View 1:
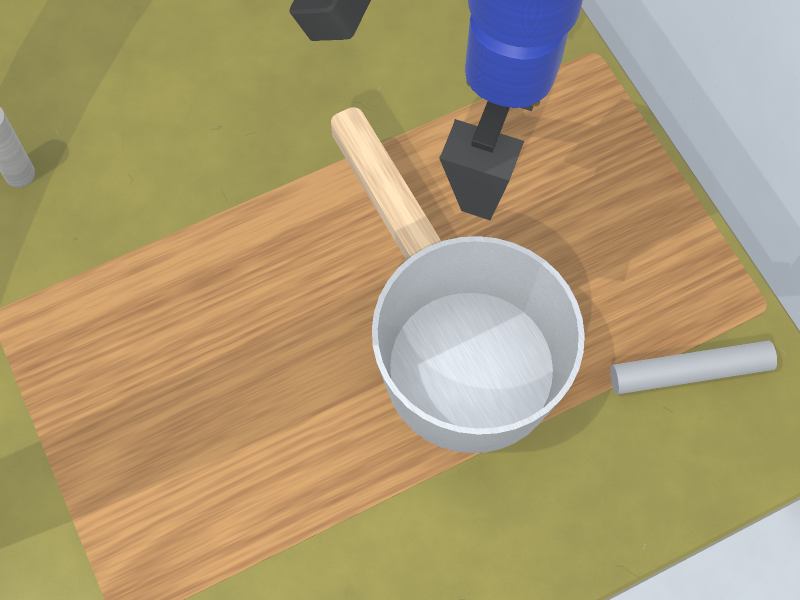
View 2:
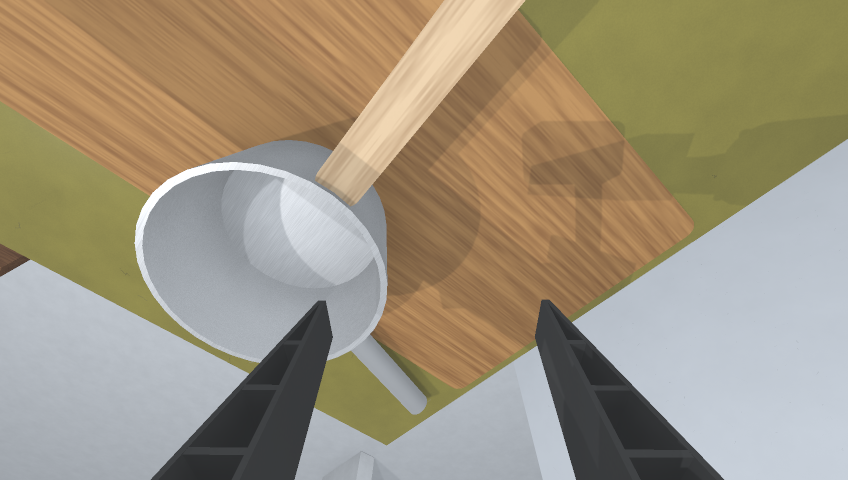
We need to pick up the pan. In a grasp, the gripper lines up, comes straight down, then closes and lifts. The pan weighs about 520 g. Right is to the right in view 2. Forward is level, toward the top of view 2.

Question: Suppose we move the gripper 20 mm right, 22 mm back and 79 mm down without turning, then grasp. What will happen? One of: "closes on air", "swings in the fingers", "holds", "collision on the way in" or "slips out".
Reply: collision on the way in
